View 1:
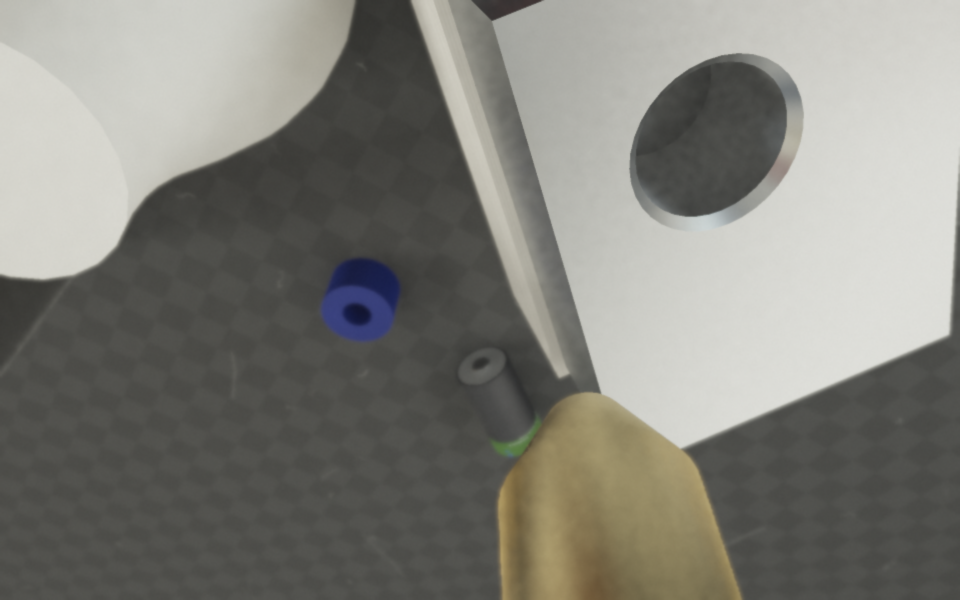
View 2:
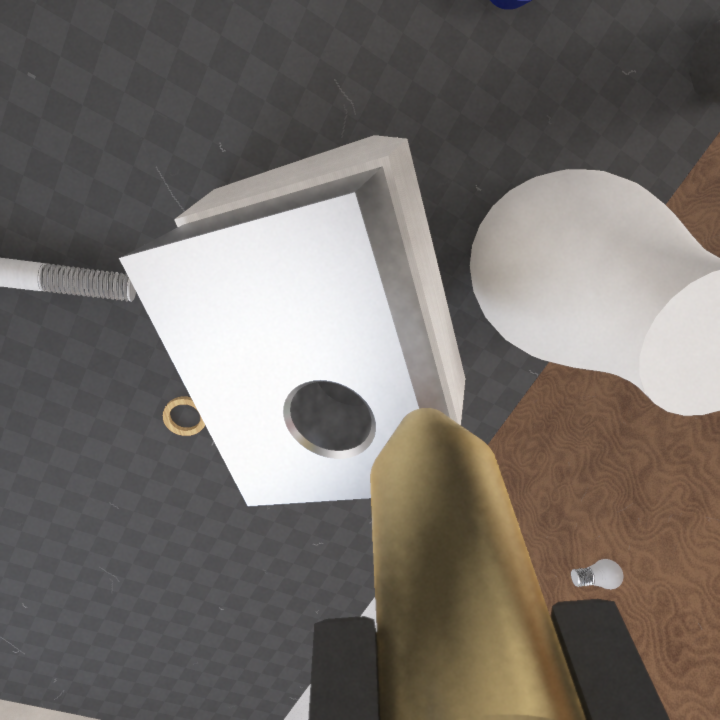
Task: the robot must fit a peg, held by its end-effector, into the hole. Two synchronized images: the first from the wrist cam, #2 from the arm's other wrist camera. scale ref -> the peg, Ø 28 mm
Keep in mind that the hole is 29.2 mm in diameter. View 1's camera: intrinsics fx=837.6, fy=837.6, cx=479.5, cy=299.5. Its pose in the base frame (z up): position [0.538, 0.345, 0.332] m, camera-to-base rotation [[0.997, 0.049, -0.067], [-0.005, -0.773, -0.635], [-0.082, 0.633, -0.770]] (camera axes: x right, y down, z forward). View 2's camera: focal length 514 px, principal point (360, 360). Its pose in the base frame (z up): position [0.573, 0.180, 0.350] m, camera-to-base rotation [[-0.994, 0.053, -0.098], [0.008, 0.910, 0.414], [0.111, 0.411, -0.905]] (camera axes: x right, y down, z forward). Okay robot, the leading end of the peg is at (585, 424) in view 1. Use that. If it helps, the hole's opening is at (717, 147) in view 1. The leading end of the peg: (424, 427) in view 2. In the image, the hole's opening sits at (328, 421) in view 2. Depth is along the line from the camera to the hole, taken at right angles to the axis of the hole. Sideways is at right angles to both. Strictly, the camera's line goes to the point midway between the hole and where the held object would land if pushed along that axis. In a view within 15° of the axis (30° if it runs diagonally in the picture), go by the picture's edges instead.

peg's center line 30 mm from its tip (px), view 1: (615, 584)
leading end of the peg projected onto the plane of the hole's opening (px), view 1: (522, 308)
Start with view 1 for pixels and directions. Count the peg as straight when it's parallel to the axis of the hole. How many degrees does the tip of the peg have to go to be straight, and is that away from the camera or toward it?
9.9°, toward the camera
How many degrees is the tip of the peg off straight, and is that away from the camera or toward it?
9.9°, away from the camera
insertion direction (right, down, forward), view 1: [-0.25, -0.53, 0.81]
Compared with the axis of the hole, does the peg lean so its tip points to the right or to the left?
right
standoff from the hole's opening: 32.8 mm
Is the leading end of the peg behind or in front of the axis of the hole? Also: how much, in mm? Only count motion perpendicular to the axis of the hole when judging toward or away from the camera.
behind, 0.4 mm
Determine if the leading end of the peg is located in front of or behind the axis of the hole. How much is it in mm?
behind, 0.4 mm
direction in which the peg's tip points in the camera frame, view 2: [-0.01, -0.53, 0.85]
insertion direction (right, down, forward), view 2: [0.22, -0.49, 0.84]
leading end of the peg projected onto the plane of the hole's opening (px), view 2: (437, 362)
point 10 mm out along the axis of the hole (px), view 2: (320, 439)
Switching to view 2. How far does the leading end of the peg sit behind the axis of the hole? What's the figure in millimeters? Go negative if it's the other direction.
-36.1
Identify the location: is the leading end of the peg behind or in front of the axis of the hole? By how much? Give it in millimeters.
in front, 36.1 mm
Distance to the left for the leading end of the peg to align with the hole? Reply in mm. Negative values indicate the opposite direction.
26.5
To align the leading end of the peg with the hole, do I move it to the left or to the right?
left
